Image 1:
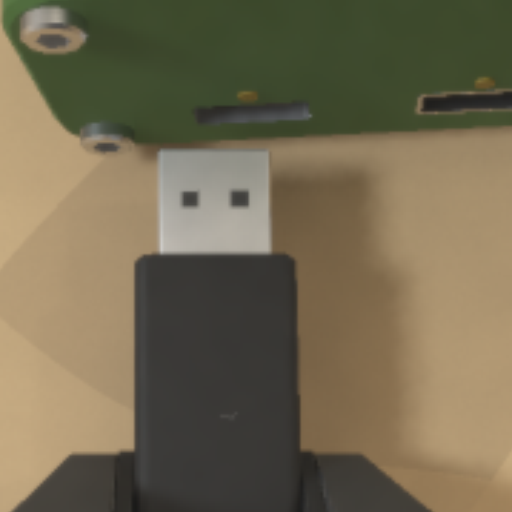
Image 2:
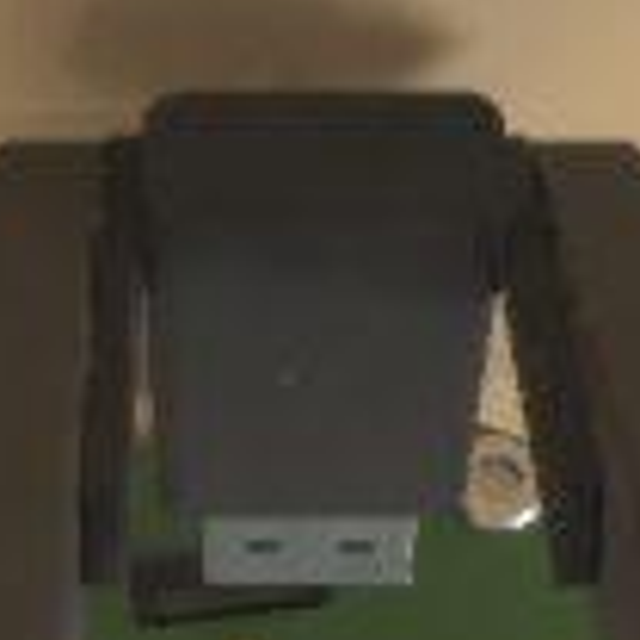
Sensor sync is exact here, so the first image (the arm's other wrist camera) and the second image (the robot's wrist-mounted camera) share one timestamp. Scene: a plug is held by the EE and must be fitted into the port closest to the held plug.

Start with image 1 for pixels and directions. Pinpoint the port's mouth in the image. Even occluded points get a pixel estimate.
(251, 113)
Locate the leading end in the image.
(213, 155)
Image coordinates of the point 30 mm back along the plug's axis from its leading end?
(216, 427)
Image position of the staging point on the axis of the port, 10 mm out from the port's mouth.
(253, 200)
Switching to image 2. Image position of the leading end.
(305, 548)
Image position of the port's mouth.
(233, 576)
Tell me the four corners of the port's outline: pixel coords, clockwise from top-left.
(125, 549), (330, 523), (343, 604), (134, 630)
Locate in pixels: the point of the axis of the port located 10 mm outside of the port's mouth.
(233, 508)
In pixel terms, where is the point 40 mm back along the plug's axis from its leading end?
(321, 211)
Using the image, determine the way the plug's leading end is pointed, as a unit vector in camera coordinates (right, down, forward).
[0.01, 0.57, 0.82]
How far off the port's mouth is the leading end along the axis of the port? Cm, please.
0.50 cm
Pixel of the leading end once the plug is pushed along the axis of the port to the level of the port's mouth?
(304, 581)
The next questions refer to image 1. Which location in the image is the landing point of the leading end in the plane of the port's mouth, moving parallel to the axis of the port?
(212, 112)
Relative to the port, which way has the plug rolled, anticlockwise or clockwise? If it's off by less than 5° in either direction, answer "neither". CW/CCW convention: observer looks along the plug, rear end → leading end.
Clockwise
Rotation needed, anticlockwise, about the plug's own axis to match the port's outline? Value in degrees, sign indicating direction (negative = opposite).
7.3
